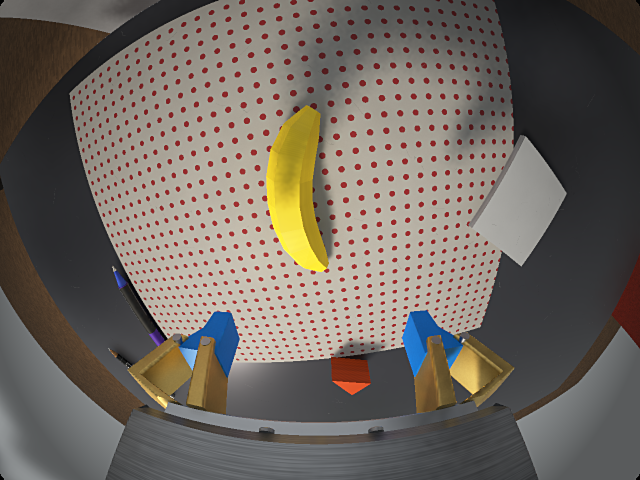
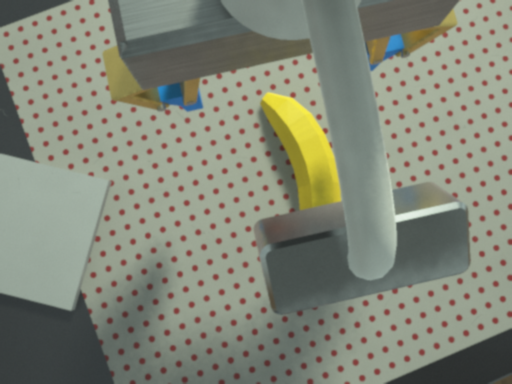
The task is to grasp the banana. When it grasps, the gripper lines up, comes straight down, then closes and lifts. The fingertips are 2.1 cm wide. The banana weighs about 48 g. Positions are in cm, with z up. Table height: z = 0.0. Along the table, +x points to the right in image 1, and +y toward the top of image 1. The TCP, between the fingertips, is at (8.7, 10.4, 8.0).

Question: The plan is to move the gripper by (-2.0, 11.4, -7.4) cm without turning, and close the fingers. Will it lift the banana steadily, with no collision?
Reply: No.
